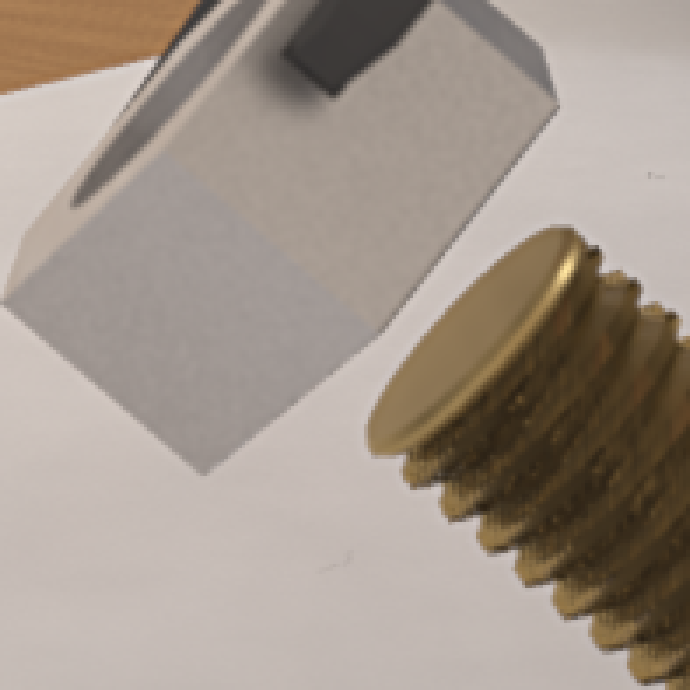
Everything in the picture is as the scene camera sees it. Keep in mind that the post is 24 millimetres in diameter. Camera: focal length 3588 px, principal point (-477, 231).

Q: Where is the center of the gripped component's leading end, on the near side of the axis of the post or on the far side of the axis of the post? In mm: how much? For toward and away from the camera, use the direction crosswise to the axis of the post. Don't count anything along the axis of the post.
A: 0 mm
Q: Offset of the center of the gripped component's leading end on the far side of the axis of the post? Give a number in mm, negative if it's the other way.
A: 0
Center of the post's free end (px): (462, 333)
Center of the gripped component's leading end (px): (377, 260)
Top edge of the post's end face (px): (559, 227)
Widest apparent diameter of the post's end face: 285 px
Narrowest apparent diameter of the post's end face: 58 px
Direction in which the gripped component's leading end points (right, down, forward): [0.76, 0.65, -0.01]
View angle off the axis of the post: 78.5 degrees
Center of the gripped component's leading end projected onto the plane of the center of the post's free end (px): (462, 333)
